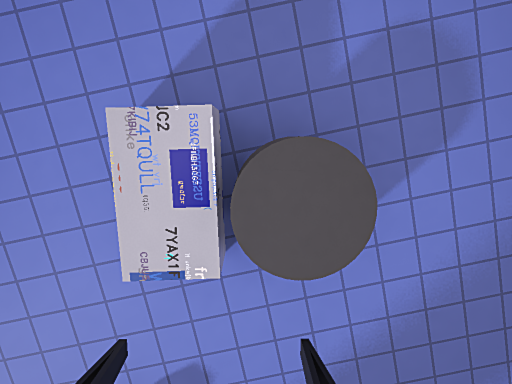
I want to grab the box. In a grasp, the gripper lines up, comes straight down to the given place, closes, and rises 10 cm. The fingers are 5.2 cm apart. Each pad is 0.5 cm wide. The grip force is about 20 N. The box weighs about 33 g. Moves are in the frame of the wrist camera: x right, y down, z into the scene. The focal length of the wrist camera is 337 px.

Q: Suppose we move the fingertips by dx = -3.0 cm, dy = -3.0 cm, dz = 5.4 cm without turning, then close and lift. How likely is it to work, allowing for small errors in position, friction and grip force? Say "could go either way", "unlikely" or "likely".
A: could go either way
